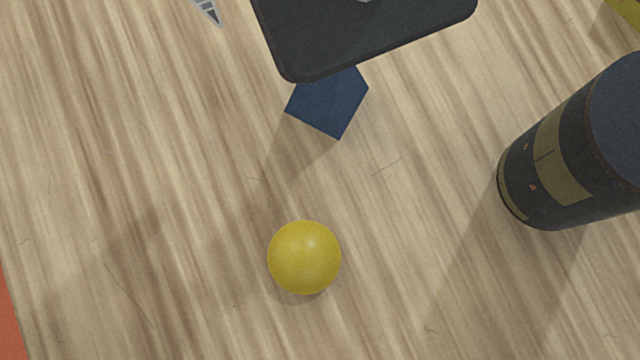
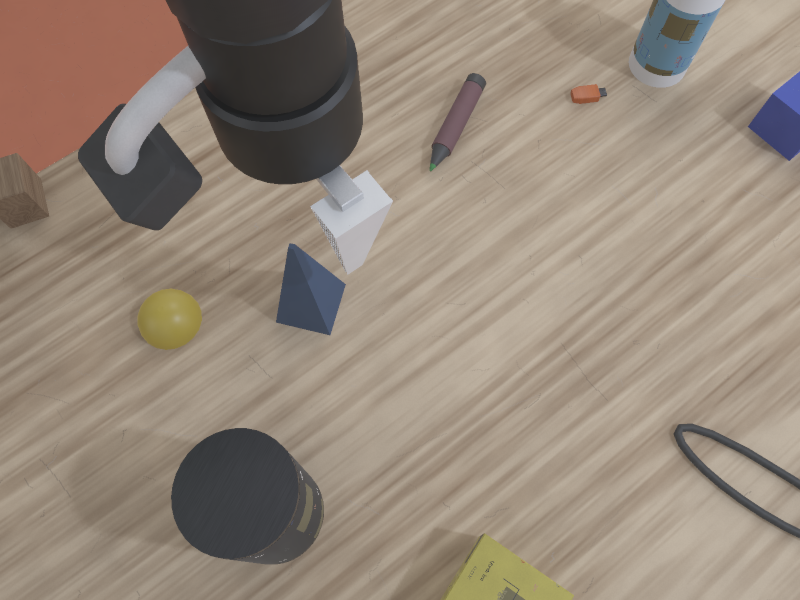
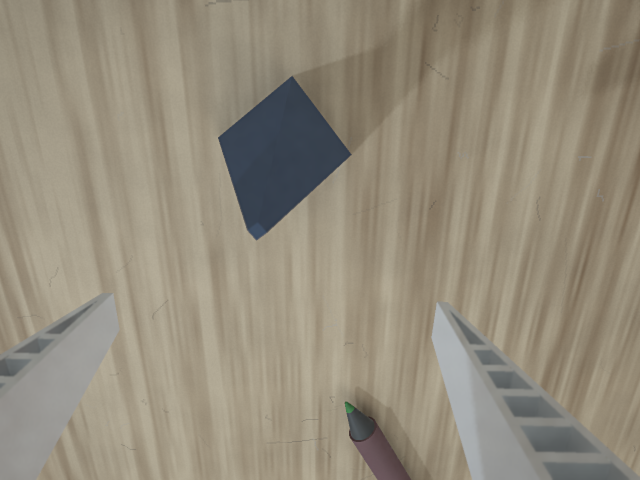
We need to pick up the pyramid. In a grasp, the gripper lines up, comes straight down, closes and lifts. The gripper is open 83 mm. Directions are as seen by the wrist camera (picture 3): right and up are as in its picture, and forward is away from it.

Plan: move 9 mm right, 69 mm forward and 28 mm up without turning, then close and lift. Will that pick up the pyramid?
No.

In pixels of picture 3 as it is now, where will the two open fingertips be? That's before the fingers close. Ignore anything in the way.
(212, 218) and (414, 223)

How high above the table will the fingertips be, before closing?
30 mm

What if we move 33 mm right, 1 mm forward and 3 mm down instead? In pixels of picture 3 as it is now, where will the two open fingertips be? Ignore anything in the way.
(244, 324) and (558, 332)

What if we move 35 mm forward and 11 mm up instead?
(162, 264) and (408, 270)

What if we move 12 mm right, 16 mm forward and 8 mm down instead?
(180, 330) and (460, 338)
